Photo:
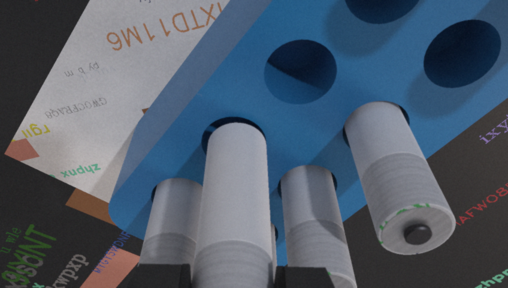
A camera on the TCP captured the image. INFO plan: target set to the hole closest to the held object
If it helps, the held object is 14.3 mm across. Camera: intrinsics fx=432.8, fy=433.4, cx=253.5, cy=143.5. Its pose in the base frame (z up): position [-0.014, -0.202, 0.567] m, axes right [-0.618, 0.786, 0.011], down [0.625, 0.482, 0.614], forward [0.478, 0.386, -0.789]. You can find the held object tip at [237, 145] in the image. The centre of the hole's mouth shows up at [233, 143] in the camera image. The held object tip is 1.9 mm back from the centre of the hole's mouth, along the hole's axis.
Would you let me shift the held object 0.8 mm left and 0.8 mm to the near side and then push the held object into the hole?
Not yet. That move goes the wrong way. Move the held object 0.8 mm left and 0.8 mm to the far side. Then slide it straight in.
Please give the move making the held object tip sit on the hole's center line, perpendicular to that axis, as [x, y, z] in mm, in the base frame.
[1.1, -0.2, 0.0]
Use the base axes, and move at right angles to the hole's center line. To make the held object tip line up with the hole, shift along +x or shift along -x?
+x
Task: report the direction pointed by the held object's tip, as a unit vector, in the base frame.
[0.00, 0.00, -1.00]
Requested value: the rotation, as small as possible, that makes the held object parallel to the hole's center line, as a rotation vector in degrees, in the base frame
[0, 0, 0]
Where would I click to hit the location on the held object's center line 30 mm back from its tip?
[234, 242]
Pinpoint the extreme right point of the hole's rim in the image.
[266, 144]
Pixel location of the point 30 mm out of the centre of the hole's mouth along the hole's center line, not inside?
[230, 237]
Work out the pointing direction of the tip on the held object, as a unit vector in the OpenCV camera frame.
[-0.01, -0.61, 0.79]
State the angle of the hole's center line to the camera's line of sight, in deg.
38°
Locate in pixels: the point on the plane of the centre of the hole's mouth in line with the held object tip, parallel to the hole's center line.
[237, 141]
